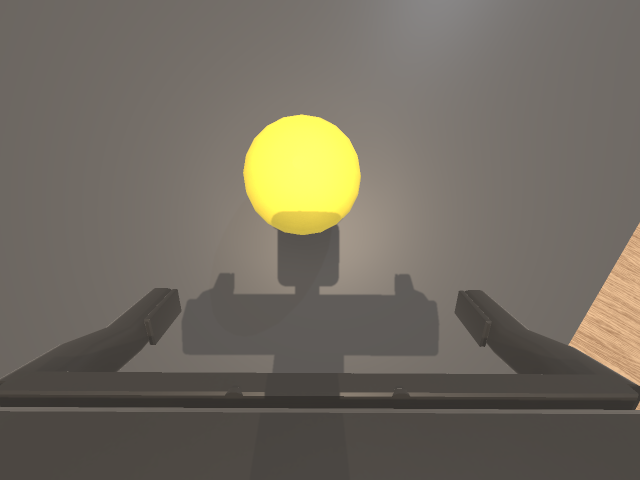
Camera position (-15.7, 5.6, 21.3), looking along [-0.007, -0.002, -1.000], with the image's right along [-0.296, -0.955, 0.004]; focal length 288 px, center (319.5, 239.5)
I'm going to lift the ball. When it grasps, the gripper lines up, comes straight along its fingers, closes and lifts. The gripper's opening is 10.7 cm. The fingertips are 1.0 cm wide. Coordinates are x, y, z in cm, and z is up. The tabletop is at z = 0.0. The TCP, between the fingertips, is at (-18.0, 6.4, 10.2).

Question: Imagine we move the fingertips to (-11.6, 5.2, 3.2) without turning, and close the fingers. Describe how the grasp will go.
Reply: It's held firmly, and lifts cleanly.

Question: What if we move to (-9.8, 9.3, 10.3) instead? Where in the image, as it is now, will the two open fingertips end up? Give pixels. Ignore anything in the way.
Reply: (39, 118) and (321, 120)

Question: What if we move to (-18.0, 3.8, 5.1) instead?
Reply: (266, 267) and (456, 268)

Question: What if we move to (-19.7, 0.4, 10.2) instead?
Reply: (341, 294) and (615, 296)
